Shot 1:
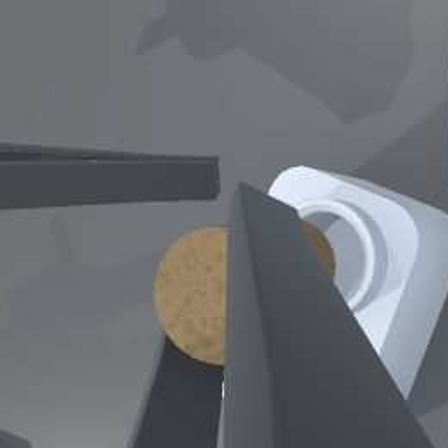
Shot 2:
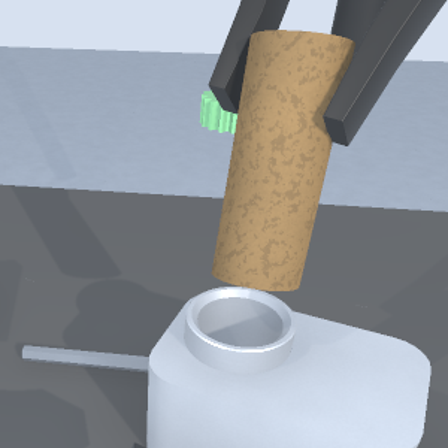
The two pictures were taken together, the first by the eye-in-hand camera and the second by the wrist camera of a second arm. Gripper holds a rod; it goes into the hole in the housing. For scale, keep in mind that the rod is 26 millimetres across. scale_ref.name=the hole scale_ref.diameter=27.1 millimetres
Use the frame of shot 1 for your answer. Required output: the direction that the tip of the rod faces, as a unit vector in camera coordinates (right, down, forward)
[0.34, 0.08, 0.94]

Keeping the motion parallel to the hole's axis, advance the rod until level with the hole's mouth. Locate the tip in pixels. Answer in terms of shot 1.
x=314, y=264

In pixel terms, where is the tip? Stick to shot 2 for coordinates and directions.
x=254, y=278

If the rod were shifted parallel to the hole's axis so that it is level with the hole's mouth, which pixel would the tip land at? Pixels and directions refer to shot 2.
x=248, y=318

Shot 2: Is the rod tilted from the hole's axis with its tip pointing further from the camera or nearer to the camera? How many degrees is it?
Nearer, 19°

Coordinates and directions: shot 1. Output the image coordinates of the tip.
x=288, y=264

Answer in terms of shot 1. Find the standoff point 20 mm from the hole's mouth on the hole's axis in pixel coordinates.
x=282, y=256

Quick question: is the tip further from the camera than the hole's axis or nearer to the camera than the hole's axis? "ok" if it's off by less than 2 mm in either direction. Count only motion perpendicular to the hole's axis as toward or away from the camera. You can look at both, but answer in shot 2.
ok

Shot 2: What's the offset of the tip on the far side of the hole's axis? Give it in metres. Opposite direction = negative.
-0.0008

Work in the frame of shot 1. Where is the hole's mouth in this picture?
x=318, y=257

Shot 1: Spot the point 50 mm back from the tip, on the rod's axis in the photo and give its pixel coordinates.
x=234, y=287

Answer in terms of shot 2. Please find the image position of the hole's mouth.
x=240, y=316

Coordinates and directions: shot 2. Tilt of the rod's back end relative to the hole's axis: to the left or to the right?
Right

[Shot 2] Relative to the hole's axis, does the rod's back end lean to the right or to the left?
Right

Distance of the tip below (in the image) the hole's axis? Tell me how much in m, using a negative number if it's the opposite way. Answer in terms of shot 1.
0.0021

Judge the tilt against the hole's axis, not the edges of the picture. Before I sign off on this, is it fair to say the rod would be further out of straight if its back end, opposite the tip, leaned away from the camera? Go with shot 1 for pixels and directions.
No
